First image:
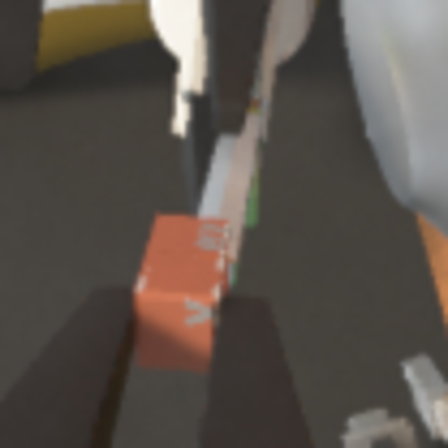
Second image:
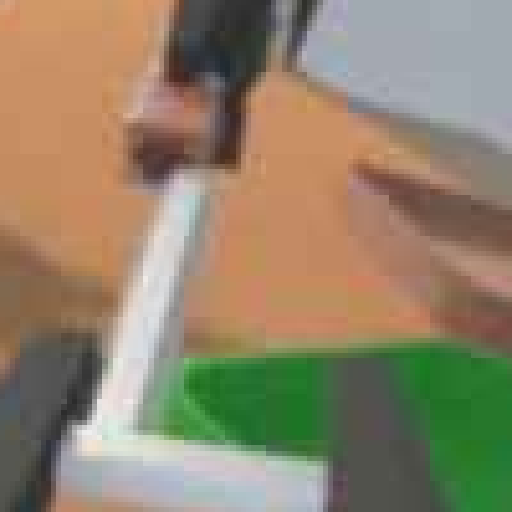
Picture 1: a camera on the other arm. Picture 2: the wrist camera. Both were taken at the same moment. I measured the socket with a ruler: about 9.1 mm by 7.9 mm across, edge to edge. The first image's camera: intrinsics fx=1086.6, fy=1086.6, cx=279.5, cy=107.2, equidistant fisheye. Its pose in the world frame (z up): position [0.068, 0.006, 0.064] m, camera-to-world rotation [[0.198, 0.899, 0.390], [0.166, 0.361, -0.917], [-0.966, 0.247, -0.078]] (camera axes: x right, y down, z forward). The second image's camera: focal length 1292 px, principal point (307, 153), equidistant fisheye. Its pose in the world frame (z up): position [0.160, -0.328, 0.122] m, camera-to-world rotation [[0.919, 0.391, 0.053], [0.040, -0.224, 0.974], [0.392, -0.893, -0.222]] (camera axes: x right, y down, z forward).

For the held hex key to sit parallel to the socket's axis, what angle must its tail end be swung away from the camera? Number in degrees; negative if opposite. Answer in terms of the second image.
-1
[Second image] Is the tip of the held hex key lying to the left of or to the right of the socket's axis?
right
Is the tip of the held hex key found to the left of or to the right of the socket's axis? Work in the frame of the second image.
right
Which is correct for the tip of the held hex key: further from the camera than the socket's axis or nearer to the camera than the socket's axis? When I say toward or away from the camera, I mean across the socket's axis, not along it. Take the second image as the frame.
further
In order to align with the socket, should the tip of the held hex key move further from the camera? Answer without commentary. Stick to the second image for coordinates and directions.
no
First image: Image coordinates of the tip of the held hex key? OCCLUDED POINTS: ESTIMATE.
(211, 272)
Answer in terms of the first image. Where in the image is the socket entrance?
(192, 252)
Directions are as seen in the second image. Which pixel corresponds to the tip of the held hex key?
(190, 188)
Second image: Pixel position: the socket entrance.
(163, 159)
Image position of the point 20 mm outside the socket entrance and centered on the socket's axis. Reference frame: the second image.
(141, 219)
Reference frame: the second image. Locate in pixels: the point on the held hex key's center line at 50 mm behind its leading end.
(131, 381)
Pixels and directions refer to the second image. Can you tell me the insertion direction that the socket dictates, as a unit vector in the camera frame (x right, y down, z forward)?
[0.05, -0.41, 0.91]
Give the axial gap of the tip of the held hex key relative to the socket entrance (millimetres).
3 mm
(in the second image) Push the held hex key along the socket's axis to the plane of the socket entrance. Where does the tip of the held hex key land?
(192, 179)
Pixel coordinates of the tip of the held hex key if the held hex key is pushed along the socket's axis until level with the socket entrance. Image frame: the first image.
(209, 281)
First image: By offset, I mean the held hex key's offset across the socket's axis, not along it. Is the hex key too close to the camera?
No.
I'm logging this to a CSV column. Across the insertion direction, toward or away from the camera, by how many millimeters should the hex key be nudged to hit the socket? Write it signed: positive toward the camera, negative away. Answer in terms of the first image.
4
